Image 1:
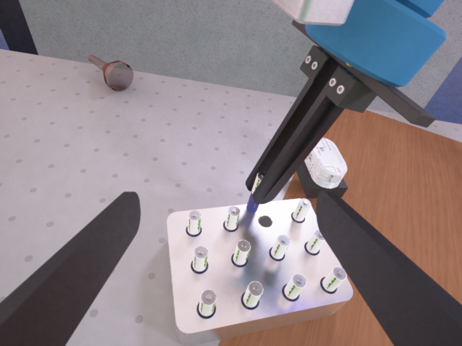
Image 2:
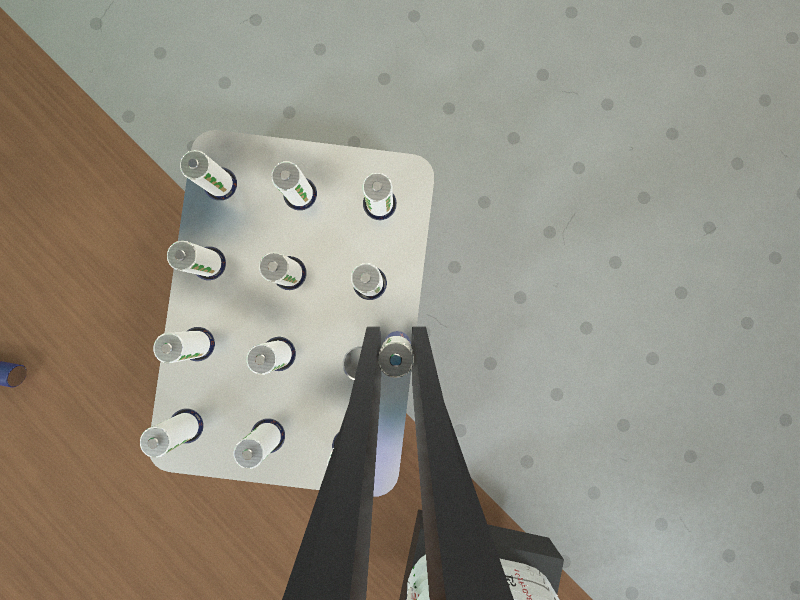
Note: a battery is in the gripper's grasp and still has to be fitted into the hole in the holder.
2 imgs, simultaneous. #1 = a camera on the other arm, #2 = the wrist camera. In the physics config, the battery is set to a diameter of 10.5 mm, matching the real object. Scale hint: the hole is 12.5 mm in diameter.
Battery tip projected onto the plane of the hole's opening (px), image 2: (397, 344)

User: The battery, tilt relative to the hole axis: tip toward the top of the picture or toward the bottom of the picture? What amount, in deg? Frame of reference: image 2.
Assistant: 2° up

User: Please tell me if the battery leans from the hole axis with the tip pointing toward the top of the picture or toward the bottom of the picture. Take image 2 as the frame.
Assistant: Up
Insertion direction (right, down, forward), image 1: [-0.13, 0.68, 0.72]
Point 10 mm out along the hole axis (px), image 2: (357, 366)
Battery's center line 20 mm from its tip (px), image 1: (256, 194)
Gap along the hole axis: 1.8 mm
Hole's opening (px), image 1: (265, 221)
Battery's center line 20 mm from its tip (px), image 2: (396, 350)
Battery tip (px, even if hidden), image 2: (397, 344)

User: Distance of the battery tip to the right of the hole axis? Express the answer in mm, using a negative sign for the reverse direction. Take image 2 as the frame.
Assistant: 14.8
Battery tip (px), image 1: (251, 208)
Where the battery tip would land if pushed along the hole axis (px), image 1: (251, 209)
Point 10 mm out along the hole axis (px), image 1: (267, 214)

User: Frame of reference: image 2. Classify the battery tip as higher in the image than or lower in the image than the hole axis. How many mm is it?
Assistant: 7.6 mm higher

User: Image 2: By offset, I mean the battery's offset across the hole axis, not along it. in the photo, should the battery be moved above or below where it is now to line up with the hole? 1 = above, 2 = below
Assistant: 2
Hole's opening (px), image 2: (359, 363)
